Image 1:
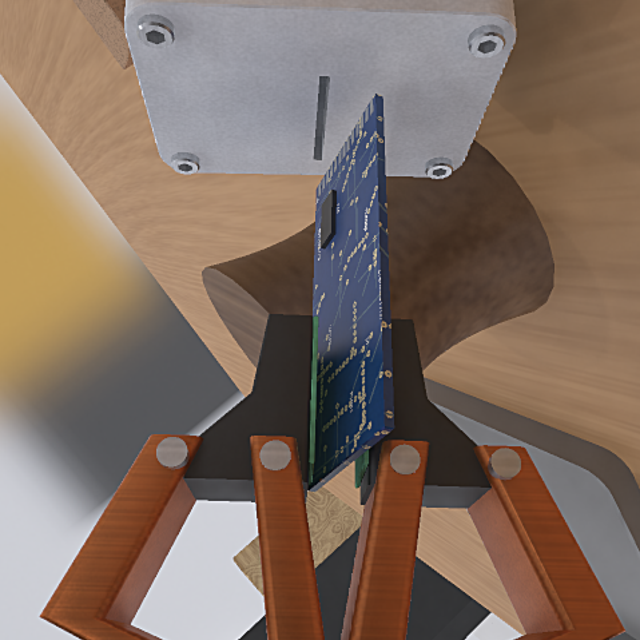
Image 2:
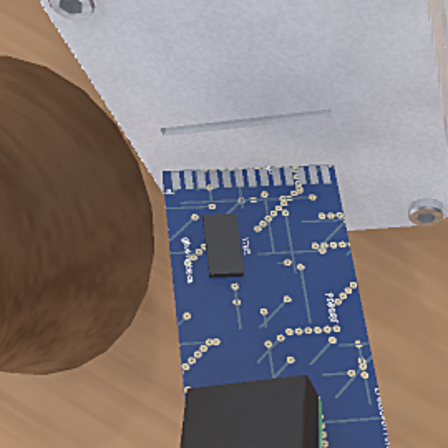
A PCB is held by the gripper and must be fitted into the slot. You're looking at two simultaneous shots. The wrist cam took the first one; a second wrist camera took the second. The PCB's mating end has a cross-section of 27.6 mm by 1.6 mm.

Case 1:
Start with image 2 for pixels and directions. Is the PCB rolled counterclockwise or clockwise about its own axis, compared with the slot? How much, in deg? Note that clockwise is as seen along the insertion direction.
clockwise, 21 degrees
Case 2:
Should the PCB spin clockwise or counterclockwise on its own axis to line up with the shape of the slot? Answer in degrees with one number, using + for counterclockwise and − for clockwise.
21
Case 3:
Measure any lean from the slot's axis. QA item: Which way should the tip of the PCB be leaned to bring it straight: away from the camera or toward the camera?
The tip should be leaned 7° toward the camera.
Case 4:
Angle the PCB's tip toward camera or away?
toward
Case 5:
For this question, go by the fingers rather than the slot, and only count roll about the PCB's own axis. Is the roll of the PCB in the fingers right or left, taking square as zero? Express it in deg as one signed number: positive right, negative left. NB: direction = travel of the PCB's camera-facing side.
22
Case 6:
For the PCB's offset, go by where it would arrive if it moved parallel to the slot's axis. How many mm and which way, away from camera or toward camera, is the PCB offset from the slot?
5.1 mm away from the camera.
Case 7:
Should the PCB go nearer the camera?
Yes
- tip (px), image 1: [347, 144]
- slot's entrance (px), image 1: [321, 121]
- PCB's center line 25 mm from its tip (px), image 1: [347, 240]
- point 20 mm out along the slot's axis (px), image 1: [322, 210]
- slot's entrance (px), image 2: [244, 123]
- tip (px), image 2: [248, 170]
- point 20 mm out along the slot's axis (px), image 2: [231, 234]
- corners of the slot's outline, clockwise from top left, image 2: [159, 128], [330, 108], [333, 117], [164, 136]
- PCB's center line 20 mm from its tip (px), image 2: [263, 272]
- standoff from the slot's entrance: 4.9 mm
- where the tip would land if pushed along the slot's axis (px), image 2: [251, 144]
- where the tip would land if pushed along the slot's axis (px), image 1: [346, 123]
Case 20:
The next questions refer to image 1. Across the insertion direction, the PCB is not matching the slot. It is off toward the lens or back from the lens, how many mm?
Back from the lens, 0.8 mm.
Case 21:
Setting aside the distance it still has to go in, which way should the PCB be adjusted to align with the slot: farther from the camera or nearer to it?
Nearer
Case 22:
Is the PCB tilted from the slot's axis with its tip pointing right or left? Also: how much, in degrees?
right, 1 degree
